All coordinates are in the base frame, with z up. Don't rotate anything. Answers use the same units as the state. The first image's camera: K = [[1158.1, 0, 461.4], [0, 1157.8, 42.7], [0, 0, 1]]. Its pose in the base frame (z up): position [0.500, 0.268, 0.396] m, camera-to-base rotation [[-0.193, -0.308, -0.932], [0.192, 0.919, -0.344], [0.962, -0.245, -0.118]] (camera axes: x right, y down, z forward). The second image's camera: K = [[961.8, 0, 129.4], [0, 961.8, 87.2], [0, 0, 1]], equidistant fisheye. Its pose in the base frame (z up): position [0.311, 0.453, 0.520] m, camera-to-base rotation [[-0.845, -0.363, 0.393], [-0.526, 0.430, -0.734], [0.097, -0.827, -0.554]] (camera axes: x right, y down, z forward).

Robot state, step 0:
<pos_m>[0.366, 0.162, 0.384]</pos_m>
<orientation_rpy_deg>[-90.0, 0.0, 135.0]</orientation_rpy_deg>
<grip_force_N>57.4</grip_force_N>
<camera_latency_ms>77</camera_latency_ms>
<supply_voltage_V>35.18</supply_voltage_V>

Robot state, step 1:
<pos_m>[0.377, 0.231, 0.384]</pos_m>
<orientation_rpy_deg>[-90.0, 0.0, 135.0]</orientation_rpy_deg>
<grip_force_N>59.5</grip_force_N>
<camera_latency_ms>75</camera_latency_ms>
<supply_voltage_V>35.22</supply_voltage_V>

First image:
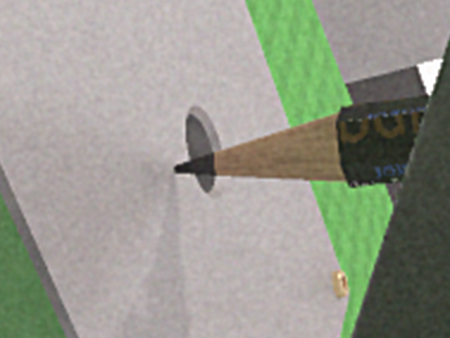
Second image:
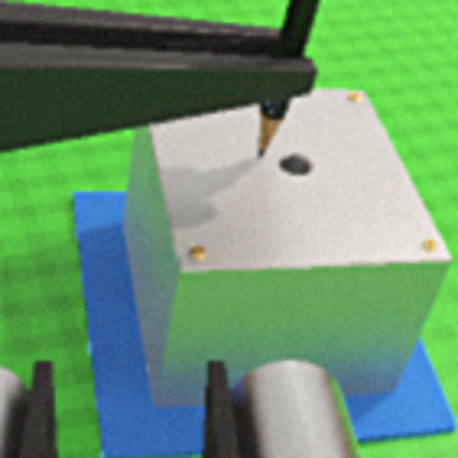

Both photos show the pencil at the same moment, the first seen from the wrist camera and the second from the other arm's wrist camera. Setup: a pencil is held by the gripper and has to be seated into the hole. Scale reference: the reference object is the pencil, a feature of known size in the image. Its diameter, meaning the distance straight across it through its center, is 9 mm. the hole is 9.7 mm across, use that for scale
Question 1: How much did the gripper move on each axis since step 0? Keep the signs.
[0.011, 0.069, 0.000]
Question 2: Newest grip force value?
59.5 N
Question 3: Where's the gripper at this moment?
[0.377, 0.231, 0.384]
